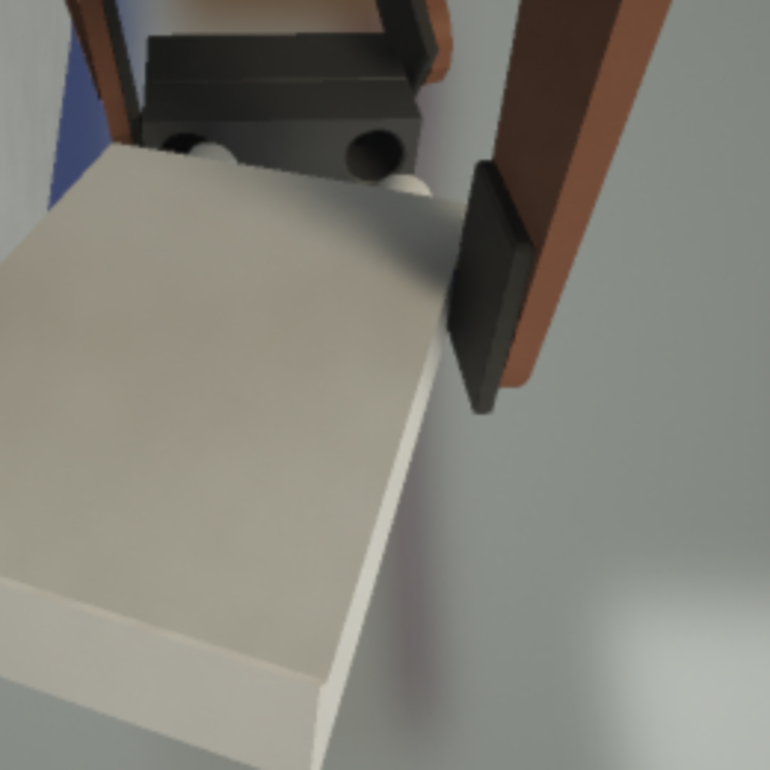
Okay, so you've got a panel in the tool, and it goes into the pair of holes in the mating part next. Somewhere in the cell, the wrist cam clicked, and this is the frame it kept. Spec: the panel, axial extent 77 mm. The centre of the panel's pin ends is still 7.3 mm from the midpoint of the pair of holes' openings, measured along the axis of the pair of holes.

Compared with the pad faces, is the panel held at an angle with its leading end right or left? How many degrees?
Right, 22 deg
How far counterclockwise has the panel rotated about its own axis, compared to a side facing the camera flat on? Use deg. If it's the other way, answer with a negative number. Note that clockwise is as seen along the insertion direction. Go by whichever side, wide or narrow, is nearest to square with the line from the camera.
+23
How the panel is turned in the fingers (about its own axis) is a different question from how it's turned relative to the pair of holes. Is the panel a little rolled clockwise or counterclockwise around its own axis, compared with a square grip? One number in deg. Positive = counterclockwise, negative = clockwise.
0
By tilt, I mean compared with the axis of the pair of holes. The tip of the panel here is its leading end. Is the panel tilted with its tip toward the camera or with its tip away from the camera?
It's tilted 5° with its tip away from the camera.
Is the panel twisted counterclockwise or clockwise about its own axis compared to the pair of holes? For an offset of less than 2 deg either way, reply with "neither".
neither
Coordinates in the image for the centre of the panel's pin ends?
(306, 181)
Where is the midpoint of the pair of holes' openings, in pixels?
(280, 159)
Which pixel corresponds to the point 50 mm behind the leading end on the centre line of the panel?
(168, 421)
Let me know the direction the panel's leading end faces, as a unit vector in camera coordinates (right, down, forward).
[0.35, -0.62, 0.70]
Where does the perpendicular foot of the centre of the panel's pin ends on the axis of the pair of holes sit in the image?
(284, 186)
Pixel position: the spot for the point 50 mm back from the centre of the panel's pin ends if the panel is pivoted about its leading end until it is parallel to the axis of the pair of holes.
(355, 448)
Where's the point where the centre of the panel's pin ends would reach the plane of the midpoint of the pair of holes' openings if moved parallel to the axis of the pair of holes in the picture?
(301, 154)
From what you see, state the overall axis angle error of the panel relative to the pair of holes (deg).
22 deg
